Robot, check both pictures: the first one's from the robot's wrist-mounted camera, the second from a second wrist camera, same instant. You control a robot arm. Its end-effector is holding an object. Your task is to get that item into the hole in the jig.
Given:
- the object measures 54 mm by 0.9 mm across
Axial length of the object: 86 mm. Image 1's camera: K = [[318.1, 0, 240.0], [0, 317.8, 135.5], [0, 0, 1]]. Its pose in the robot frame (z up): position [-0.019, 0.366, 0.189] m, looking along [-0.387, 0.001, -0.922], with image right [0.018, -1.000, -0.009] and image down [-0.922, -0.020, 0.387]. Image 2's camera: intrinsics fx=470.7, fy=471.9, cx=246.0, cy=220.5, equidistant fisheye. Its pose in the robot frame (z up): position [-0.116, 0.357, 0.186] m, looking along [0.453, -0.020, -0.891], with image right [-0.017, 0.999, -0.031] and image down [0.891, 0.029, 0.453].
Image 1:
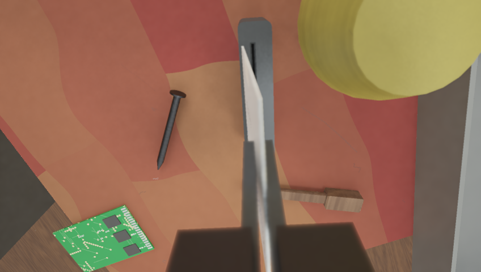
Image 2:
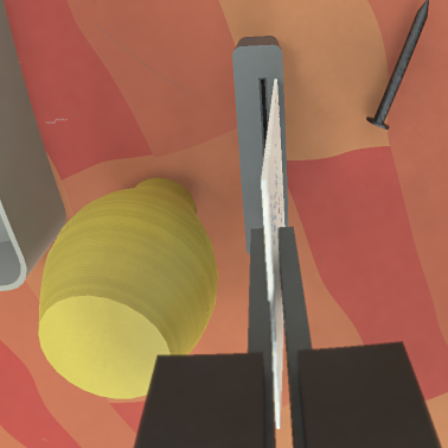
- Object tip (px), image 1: (246,102)
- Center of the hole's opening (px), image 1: (255,100)
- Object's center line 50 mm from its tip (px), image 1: (254,144)
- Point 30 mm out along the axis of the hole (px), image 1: (257,121)
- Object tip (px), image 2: (280,159)
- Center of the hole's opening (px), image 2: (267,160)
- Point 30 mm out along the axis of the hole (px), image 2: (268,196)
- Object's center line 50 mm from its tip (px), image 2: (277,230)
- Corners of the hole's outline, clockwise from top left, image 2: (260,82), (264,82), (272,229), (268,229)
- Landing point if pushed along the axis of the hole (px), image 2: (280,158)
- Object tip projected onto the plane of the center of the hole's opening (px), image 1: (246,101)
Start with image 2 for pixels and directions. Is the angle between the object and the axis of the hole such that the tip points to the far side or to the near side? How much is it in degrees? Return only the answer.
0 degrees
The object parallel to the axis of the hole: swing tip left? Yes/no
Yes
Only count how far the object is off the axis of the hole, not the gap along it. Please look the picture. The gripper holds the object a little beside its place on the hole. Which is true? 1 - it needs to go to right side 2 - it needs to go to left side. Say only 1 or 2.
2
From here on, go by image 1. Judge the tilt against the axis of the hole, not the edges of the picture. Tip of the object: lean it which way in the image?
Right
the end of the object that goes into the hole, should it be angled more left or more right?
right
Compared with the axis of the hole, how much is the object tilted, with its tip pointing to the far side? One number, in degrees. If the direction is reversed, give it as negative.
0
